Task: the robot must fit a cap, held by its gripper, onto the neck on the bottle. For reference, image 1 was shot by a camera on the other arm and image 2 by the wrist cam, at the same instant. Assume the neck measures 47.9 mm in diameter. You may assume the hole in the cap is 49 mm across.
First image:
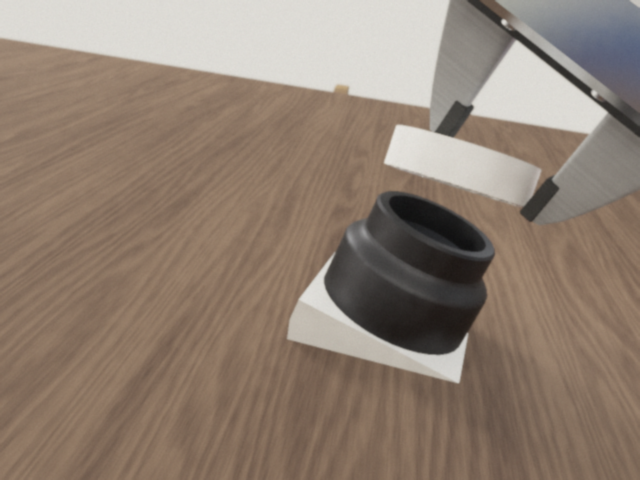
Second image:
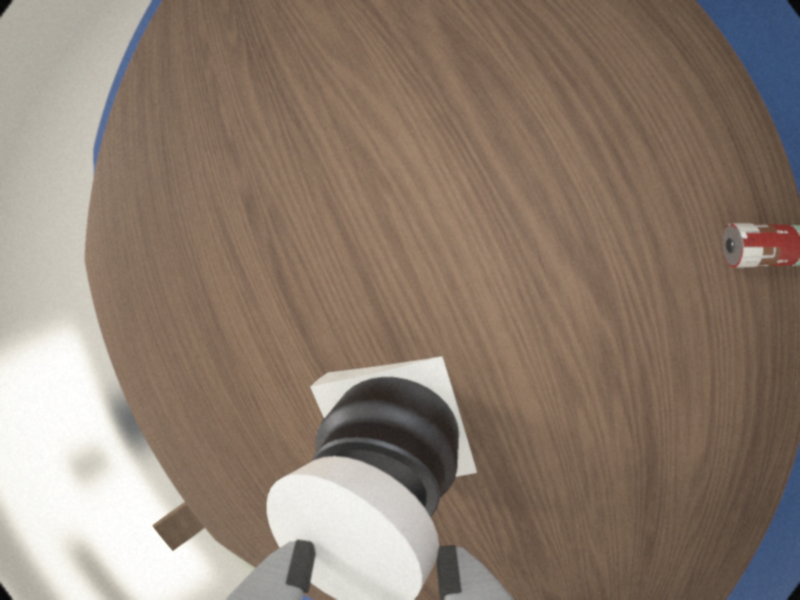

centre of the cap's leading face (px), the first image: (454, 186)
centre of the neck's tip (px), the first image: (437, 222)
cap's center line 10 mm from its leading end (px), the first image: (463, 159)
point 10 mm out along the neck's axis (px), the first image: (449, 199)
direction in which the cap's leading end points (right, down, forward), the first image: [-0.30, 0.95, 0.11]
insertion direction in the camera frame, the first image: [-0.39, 0.84, 0.38]
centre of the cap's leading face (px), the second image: (358, 527)
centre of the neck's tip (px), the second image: (371, 492)
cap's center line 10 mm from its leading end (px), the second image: (341, 544)
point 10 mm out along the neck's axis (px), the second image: (363, 511)
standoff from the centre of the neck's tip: 15.6 mm
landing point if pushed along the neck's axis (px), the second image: (371, 495)
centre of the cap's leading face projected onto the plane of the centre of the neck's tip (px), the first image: (435, 223)
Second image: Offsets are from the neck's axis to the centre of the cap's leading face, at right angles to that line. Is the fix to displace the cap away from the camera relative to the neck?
No
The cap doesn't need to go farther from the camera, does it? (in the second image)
No, it doesn't.
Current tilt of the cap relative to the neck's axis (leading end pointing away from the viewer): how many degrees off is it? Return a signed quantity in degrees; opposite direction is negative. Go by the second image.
+8
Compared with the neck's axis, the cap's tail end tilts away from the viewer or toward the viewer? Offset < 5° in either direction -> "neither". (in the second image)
toward
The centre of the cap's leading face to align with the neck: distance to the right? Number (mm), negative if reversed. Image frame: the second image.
-0.6
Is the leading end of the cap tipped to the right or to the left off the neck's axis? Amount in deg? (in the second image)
right, 16°
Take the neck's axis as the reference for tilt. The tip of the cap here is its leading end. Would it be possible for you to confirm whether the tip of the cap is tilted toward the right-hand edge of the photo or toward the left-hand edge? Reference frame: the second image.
It is tilted toward the right-hand edge.
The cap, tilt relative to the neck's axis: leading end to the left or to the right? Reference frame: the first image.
right
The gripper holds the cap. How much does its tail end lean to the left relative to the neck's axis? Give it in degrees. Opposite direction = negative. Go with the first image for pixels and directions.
+9
